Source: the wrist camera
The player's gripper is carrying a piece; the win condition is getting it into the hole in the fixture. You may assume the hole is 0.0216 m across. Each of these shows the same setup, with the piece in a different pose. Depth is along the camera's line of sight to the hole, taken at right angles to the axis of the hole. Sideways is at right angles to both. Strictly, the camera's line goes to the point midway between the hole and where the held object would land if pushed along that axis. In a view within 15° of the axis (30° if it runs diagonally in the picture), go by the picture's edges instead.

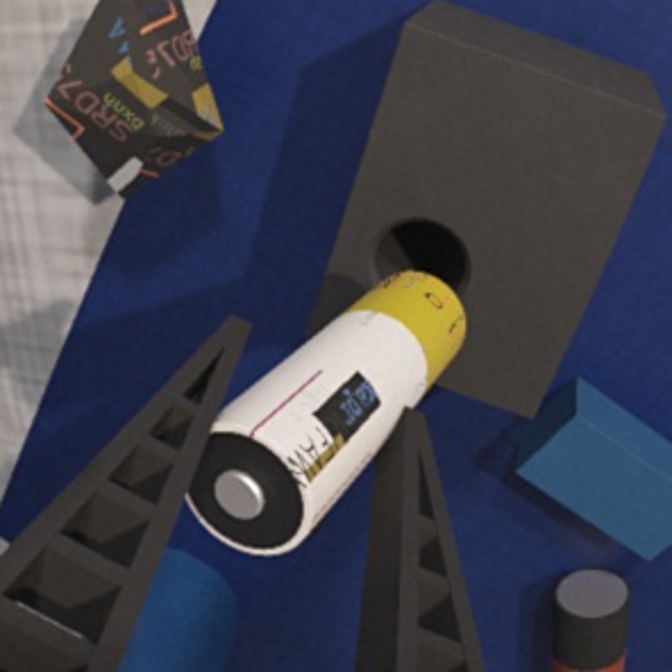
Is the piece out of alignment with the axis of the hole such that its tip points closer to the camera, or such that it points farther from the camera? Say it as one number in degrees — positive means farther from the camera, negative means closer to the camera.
2

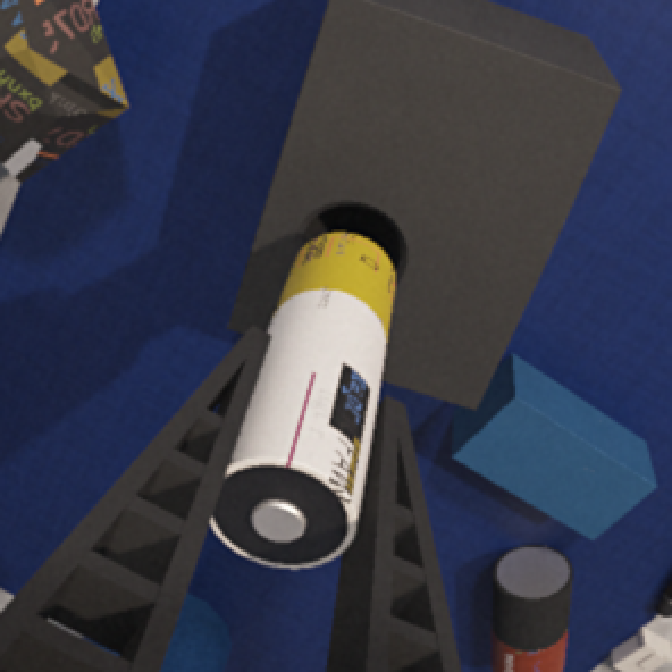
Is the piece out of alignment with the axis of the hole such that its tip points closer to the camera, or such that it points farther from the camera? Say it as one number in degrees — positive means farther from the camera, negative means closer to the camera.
0

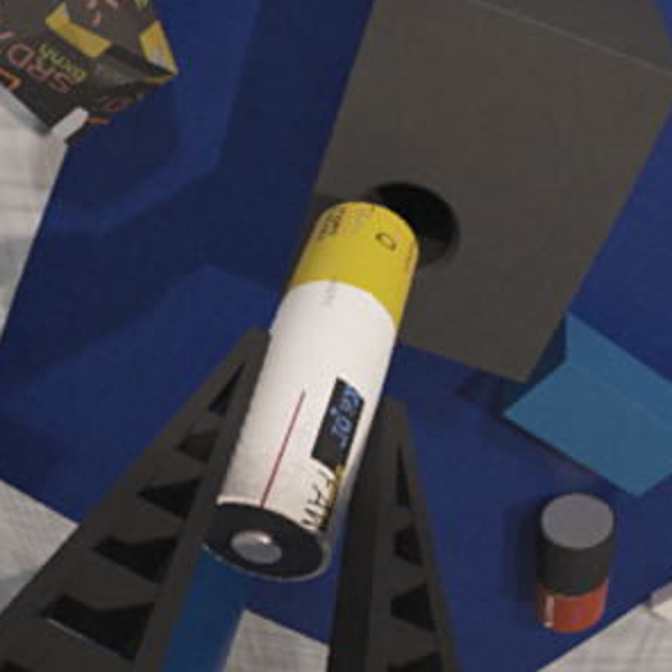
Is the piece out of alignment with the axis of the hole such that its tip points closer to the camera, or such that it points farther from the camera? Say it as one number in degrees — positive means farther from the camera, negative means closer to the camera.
-5

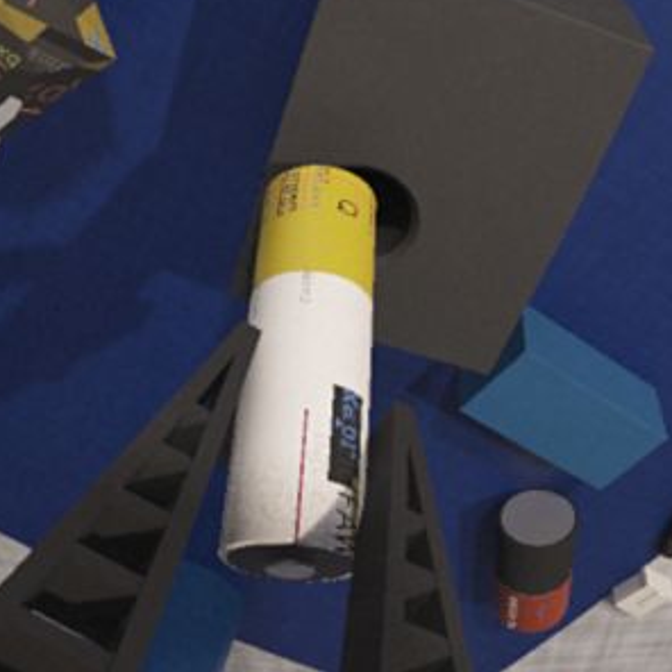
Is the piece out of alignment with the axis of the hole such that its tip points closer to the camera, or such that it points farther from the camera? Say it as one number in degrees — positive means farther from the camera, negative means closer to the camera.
-19

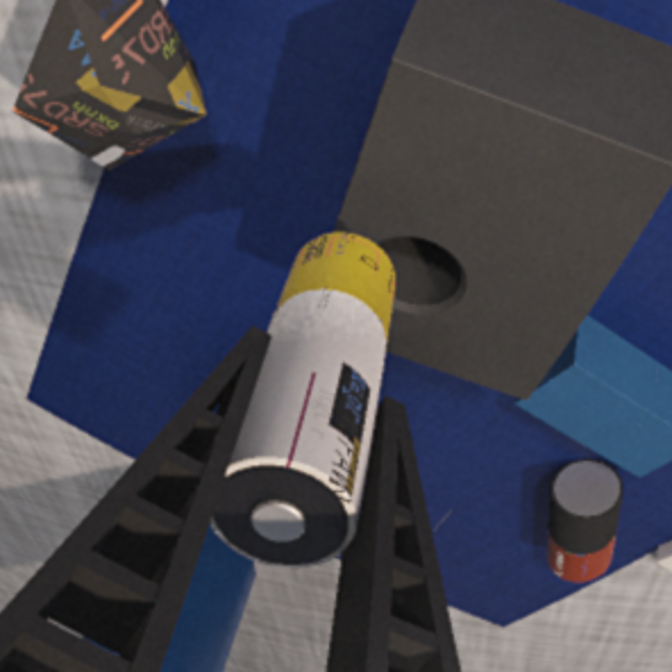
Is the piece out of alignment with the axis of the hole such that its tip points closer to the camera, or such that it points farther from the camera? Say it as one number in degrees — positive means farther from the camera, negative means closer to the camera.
18

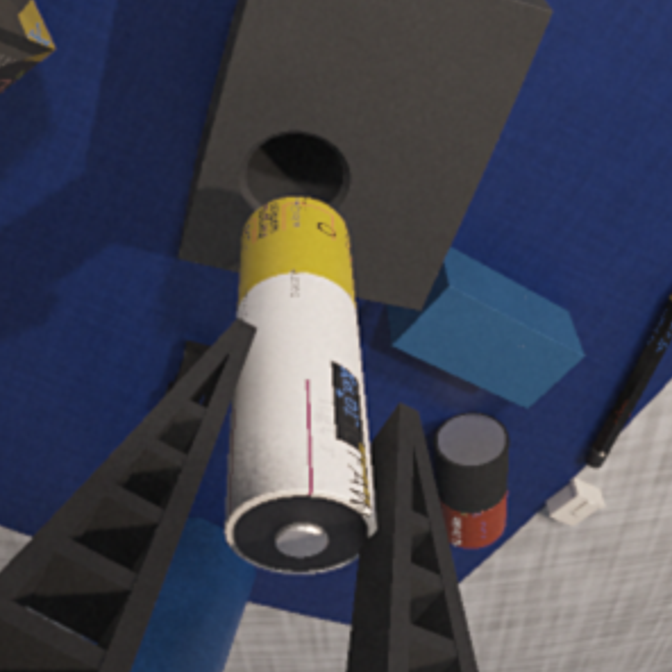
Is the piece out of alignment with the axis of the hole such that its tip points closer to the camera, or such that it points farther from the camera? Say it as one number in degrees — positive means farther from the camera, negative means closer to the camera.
0

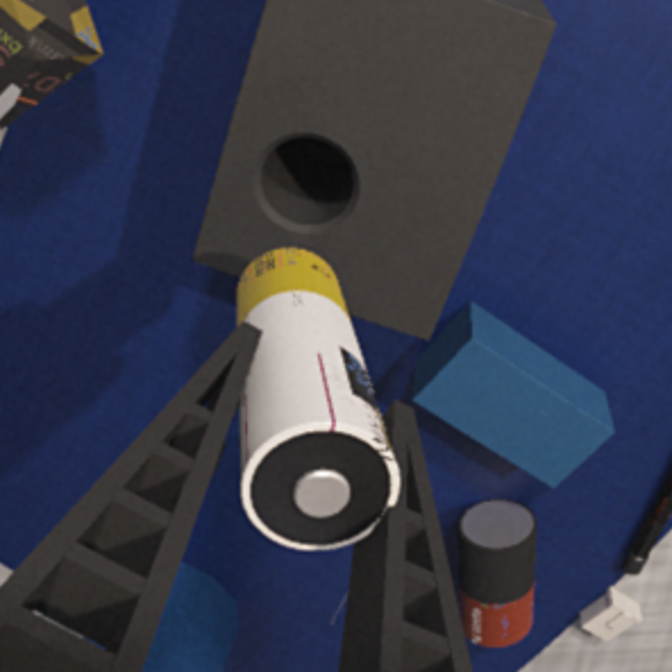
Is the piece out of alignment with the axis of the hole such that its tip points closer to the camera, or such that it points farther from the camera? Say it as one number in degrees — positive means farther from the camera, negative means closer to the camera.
11

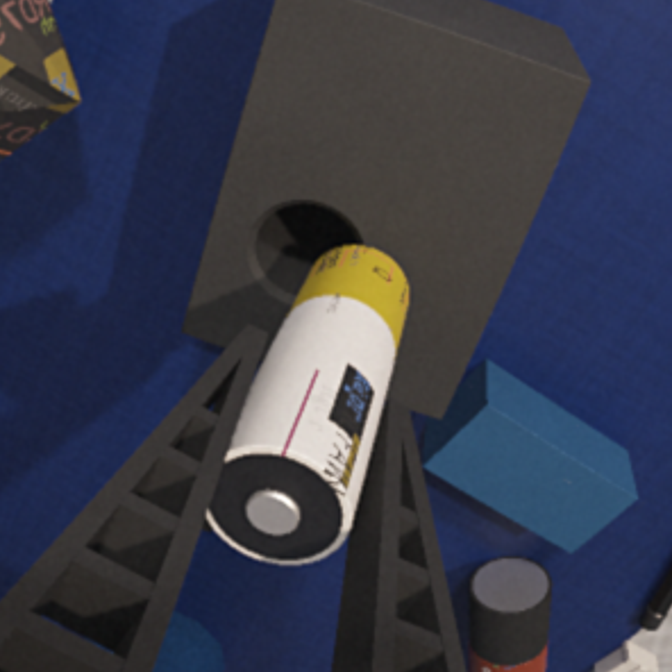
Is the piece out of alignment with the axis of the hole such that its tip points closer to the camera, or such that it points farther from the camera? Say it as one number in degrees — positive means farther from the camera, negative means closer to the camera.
3
